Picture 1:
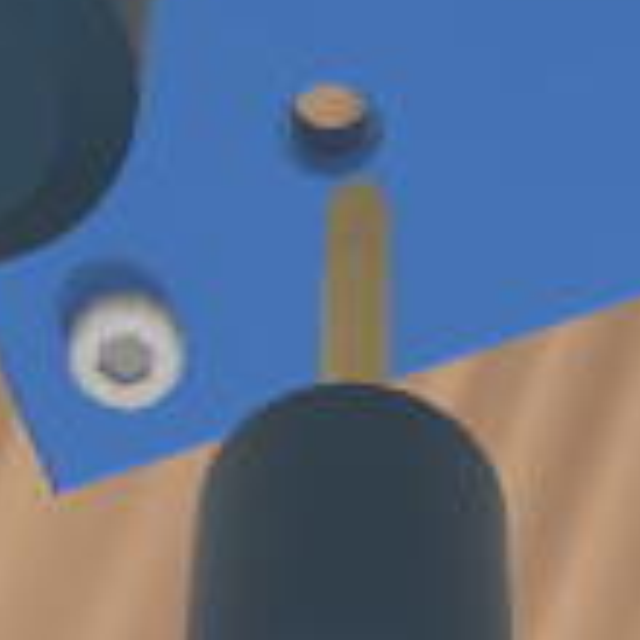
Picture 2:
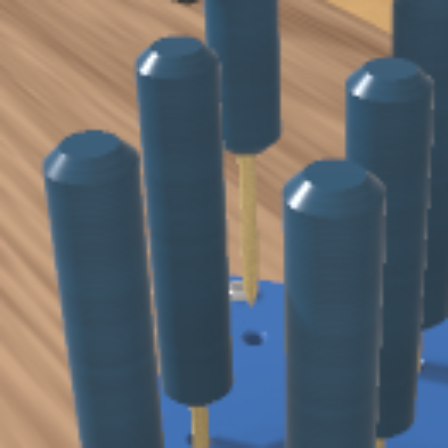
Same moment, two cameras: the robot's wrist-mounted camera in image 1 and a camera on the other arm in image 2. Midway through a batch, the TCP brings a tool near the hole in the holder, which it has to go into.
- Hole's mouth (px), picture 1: x=329, y=127
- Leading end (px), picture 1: x=359, y=177
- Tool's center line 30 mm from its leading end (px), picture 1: x=351, y=516
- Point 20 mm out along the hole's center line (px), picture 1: x=321, y=326
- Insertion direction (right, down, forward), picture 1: [0.06, -0.28, 0.96]
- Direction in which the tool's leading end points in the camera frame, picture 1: [0.06, -0.28, 0.96]
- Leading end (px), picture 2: x=251, y=306
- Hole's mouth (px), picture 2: x=254, y=337
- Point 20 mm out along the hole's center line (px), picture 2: x=250, y=232
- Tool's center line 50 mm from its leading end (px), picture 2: x=241, y=11
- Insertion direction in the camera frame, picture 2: [0.04, 0.78, 0.63]
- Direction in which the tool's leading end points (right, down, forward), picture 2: [0.04, 0.78, 0.63]
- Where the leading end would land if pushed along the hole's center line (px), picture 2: x=252, y=342
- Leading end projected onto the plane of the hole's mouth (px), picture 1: x=361, y=111

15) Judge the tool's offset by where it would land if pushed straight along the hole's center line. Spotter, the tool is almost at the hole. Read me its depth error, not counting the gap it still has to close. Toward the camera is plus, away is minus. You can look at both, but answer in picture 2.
+1 mm

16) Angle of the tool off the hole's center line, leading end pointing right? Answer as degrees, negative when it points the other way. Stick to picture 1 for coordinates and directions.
0

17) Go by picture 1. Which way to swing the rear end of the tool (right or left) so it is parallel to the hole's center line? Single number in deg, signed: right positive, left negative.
0
